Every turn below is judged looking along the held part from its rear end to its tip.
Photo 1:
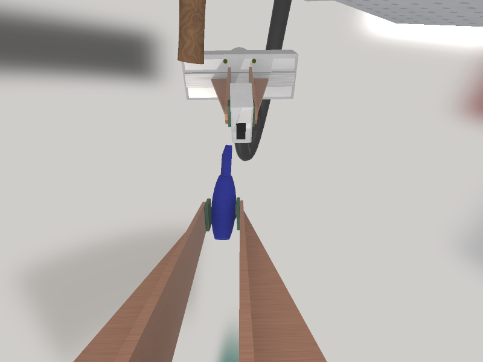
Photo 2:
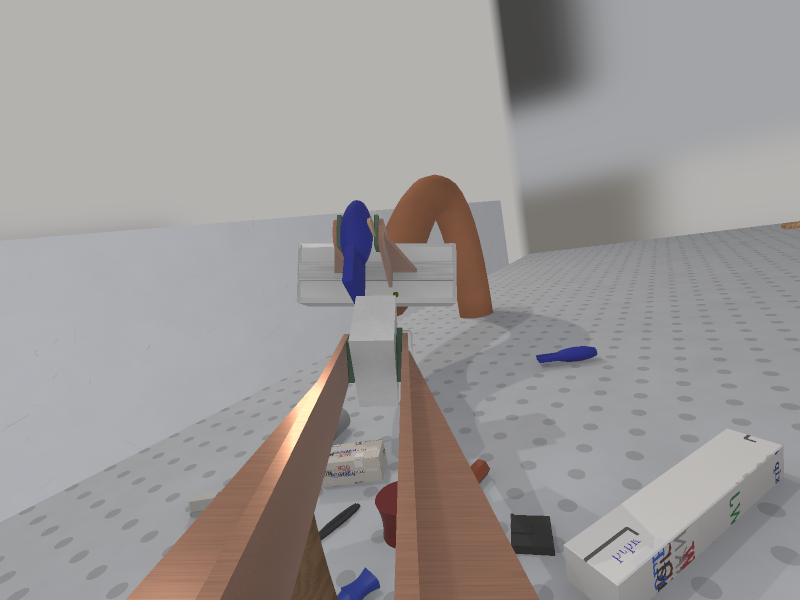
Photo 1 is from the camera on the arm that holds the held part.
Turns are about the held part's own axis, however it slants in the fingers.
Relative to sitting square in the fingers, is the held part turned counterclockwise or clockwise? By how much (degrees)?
15 deg clockwise
